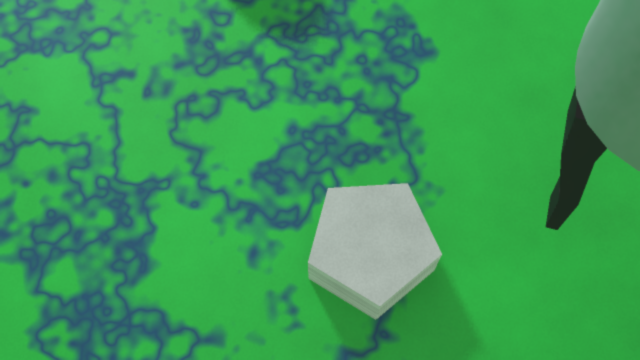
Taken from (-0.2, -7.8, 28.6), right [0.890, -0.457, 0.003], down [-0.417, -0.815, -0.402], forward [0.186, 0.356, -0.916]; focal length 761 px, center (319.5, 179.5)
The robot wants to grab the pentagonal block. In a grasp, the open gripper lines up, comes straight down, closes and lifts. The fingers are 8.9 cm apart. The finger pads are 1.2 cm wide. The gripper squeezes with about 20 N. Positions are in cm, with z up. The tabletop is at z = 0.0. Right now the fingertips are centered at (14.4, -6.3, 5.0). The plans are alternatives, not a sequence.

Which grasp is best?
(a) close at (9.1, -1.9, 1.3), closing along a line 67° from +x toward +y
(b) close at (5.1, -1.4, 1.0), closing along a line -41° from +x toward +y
(b)
